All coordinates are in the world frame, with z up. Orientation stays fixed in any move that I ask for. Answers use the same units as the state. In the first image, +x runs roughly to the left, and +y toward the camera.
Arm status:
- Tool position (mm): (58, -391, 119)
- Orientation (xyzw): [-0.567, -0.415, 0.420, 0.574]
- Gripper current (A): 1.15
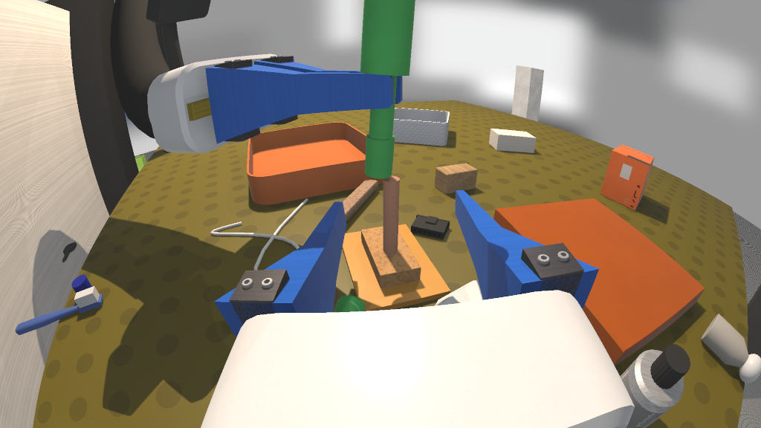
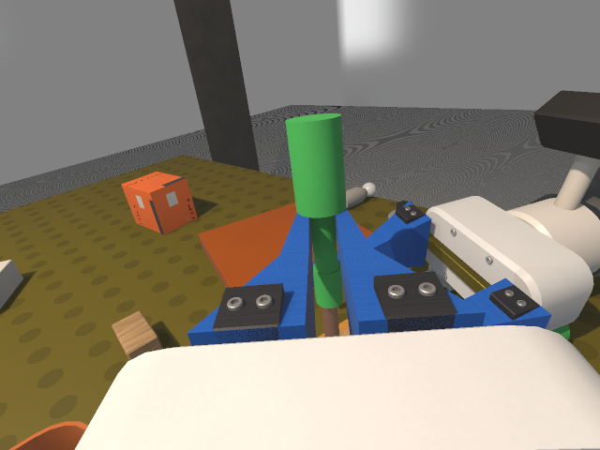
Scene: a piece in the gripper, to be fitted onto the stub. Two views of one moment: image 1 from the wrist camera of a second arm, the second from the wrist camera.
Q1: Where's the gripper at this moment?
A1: (58, -391, 119)

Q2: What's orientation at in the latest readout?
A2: [-0.567, -0.415, 0.420, 0.574]

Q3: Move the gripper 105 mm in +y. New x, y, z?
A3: (58, -286, 119)
